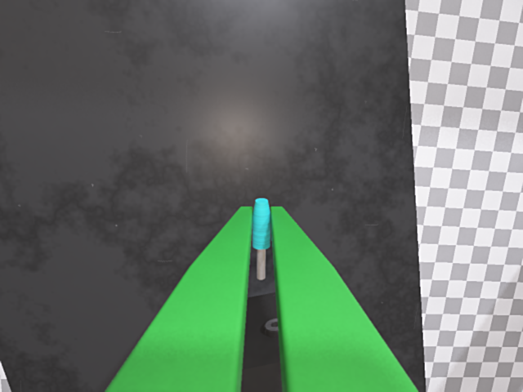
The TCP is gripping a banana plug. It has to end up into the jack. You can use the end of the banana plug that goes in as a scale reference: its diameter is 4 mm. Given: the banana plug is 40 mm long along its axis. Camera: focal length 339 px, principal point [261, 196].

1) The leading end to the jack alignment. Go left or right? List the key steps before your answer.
Leading end at [260, 278], jack at [275, 324]
Gap along the axis ≈ 27.6 mm
Pushed straight in, it lands at [269, 329]
Its miss has a component of 6.5 px left
Scale that way ≈ 2.01 px/mm
Offset = 6.5 / 2.01 = 3.2 mm
Final answer: Right
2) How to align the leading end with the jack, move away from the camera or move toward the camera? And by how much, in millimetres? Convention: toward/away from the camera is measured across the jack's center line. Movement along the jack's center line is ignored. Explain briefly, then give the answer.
Leading end at [260, 278], jack at [275, 324]
Gap along the axis ≈ 27.6 mm
Pushed straight in, it lands at [269, 329]
Its miss has a component of 4.0 px toward the camera
Scale that way ≈ 1.19 px/mm
Offset = 4.0 / 1.19 = 3.4 mm
Final answer: Away, 3.4 mm
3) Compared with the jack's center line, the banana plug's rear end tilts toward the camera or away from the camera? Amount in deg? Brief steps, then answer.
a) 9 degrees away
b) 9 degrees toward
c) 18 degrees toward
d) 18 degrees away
If it were straight, the banana plug would be seen about 64° from end-on
It's seen about 55° from end-on
Its rear end leans 64 - 55 = 9° toward the camera, so its leading end points away from the camera
Final answer: b
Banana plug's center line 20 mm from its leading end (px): [261, 241]
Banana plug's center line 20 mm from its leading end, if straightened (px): [254, 238]
